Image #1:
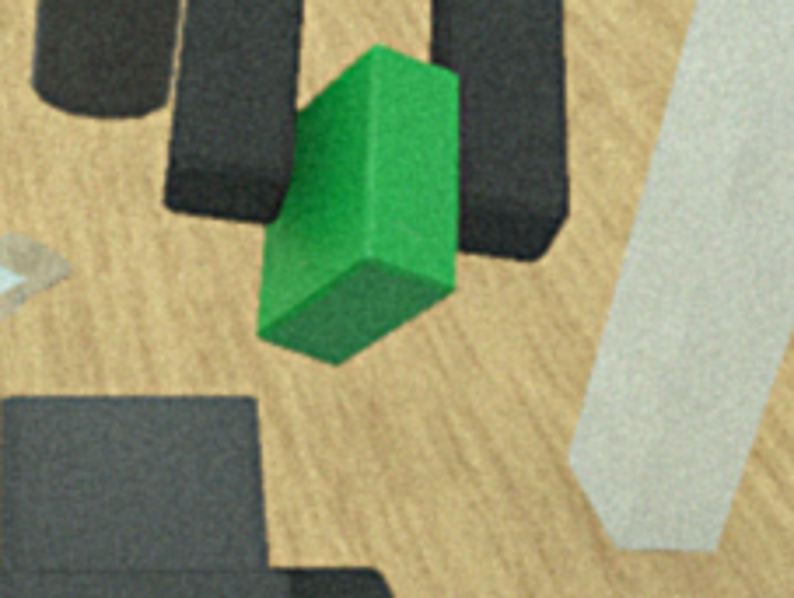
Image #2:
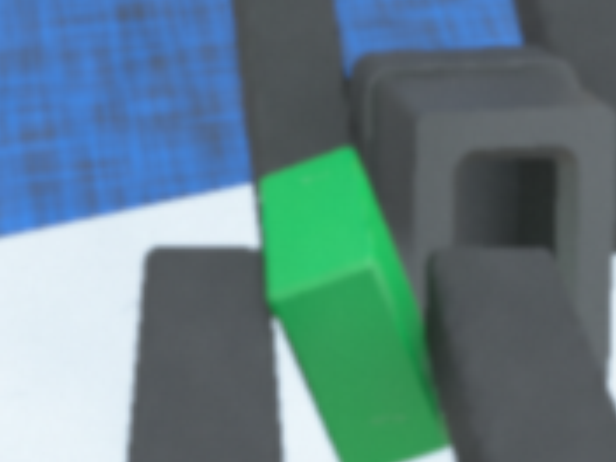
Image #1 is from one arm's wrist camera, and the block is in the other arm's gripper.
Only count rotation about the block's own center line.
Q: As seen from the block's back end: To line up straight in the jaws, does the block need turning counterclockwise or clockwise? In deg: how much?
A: 22° clockwise
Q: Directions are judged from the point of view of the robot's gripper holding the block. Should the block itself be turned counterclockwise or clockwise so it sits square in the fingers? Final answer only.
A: Clockwise
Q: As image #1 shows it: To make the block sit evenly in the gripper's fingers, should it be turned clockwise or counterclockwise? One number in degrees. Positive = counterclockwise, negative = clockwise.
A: 22
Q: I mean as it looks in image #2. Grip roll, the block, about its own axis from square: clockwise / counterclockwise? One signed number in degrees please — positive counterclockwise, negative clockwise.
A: 22
